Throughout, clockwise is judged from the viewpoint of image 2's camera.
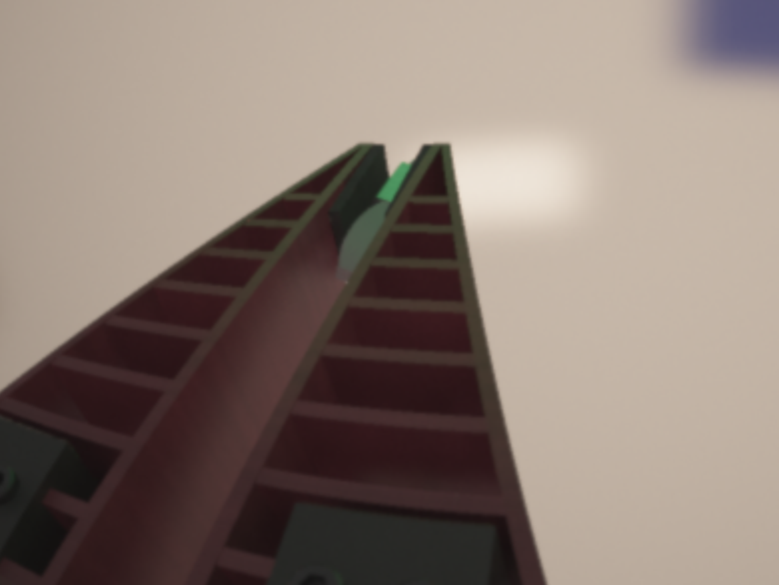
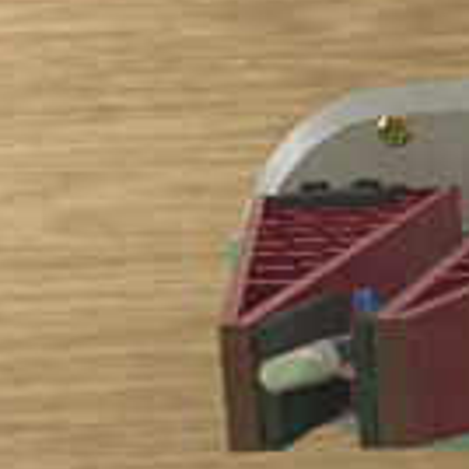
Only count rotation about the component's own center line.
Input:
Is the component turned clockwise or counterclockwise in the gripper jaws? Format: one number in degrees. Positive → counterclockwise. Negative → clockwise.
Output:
19.0
